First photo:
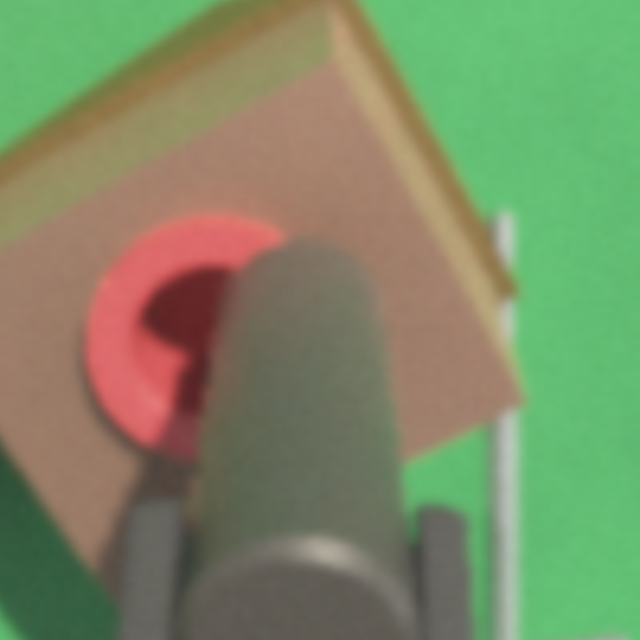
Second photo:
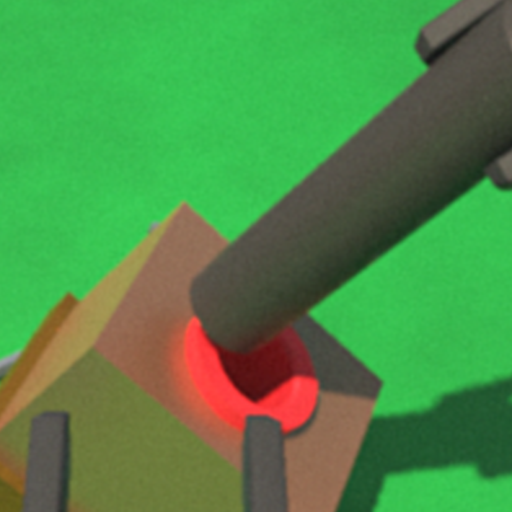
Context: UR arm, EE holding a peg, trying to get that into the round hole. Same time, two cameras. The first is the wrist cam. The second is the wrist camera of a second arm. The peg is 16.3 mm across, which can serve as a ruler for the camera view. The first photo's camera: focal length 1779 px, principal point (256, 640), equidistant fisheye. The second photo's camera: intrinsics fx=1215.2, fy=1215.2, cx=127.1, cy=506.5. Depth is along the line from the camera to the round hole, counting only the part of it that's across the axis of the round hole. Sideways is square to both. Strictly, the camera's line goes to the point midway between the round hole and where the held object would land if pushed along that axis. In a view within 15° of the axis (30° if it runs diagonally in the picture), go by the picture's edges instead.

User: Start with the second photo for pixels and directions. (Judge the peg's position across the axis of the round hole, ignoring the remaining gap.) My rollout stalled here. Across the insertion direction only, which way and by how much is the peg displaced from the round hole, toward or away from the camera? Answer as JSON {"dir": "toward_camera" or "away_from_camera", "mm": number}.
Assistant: {"dir": "toward_camera", "mm": 2.6}

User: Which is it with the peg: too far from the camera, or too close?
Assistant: Too close to the camera, 2.6 mm.

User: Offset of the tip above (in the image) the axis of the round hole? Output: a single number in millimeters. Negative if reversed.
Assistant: 9.7

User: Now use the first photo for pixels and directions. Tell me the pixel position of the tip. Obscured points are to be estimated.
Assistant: (301, 313)

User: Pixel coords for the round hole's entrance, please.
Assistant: (212, 347)

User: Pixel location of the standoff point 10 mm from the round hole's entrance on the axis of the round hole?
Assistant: (207, 382)

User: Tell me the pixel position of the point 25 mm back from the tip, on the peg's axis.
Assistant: (300, 407)

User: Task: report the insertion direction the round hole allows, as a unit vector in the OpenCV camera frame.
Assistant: [0.03, -0.49, 0.87]

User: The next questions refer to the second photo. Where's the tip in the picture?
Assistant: (225, 312)

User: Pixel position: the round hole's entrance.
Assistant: (258, 361)

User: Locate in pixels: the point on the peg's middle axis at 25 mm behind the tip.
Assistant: (325, 231)

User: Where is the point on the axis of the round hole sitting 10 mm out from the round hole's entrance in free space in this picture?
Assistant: (296, 332)

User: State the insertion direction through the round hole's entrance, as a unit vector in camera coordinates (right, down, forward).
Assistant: [-0.54, 0.37, 0.76]

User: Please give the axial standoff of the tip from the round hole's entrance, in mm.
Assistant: 2.9 mm

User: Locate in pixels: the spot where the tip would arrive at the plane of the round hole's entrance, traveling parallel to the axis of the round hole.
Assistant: (215, 321)

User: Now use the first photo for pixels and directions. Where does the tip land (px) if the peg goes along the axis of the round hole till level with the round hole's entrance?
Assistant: (301, 304)
